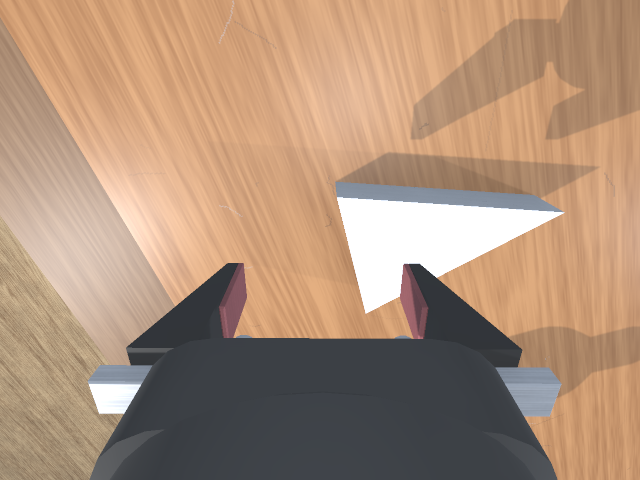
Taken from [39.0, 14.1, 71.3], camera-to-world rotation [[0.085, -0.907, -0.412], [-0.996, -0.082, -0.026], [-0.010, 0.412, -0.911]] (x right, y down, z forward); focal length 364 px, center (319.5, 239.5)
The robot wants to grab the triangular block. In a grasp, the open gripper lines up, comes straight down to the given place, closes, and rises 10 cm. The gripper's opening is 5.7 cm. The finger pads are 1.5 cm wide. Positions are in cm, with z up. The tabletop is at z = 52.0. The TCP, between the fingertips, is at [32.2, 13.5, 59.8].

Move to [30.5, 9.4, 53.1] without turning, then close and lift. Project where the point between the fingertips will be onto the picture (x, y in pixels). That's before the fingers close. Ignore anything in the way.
[394, 251]

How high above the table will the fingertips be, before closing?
1.1 cm

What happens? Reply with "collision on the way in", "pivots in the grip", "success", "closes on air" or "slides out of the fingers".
collision on the way in

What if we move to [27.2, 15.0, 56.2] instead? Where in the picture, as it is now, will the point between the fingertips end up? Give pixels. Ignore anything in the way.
[286, 325]

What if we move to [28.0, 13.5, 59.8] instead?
[314, 367]
